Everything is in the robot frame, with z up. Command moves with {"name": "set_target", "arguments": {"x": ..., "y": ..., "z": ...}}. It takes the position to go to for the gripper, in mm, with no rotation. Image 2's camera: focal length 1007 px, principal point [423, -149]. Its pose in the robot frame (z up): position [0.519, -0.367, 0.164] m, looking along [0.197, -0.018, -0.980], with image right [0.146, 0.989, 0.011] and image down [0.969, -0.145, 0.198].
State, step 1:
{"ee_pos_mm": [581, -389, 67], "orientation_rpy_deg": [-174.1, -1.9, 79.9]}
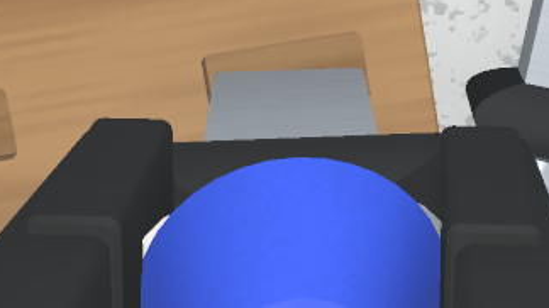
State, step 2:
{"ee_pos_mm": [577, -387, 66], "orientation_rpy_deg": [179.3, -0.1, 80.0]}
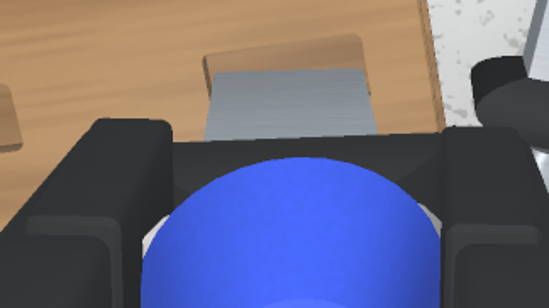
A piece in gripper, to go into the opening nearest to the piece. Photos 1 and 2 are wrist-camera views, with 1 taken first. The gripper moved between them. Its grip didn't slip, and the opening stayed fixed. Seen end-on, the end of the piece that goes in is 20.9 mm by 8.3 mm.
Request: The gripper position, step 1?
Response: [581, -389, 67]

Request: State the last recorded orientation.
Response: [179.3, -0.1, 80.0]

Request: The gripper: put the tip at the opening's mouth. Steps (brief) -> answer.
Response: Now at [577, -387, 66]
Move by [-2, 0, -2]
x: 577 - 2 = 575
y: -387 + 0 = -387
z: 66 - 2 = 64
Answer: {"name": "set_target", "arguments": {"x": 575, "y": -387, "z": 64}}
